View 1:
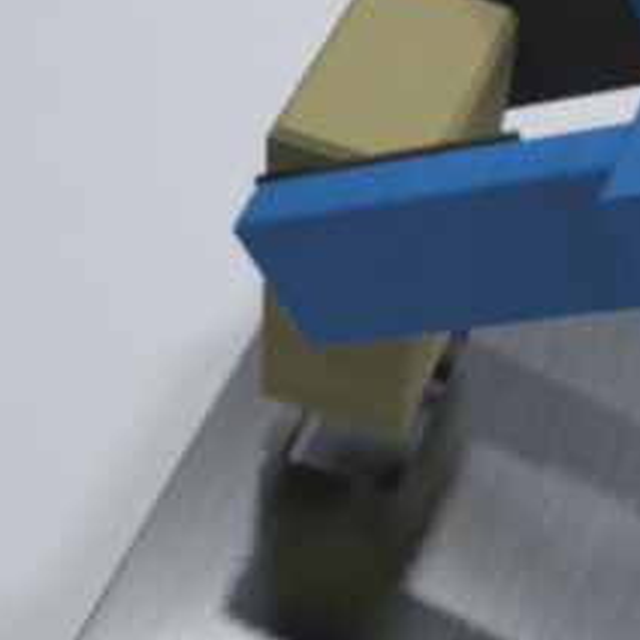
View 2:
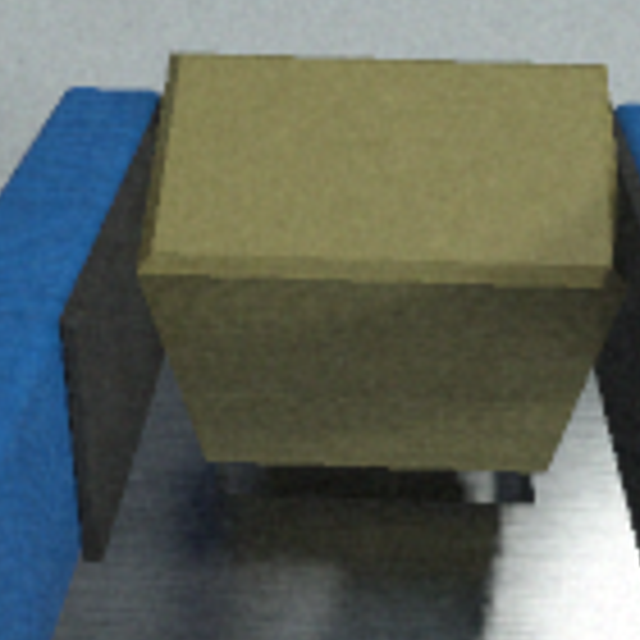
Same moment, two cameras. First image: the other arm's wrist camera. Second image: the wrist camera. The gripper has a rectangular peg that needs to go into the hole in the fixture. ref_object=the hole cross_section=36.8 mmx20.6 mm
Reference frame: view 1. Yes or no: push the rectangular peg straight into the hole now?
Yes. It's lined up and straight, so slide it straight in.
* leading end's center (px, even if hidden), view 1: (375, 335)
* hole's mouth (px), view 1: (370, 383)
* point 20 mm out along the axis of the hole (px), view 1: (379, 289)
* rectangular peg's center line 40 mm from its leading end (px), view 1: (394, 122)
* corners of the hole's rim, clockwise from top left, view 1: (348, 282), (473, 323), (394, 493), (258, 448)
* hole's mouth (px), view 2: (376, 411)
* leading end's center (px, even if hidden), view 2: (378, 379)
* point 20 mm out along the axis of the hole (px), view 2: (380, 348)
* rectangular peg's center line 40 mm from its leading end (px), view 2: (383, 211)
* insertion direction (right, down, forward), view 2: [-0.01, 0.56, 0.83]
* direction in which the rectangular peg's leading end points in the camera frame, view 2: [0.00, 0.56, 0.83]
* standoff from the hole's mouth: 10.6 mm
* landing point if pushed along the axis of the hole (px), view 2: (376, 411)
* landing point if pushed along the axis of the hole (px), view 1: (370, 383)
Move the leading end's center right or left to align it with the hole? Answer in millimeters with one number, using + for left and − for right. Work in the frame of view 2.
0.0
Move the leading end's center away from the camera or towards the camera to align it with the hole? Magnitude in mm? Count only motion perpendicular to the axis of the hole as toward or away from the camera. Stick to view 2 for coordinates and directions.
0.0 mm
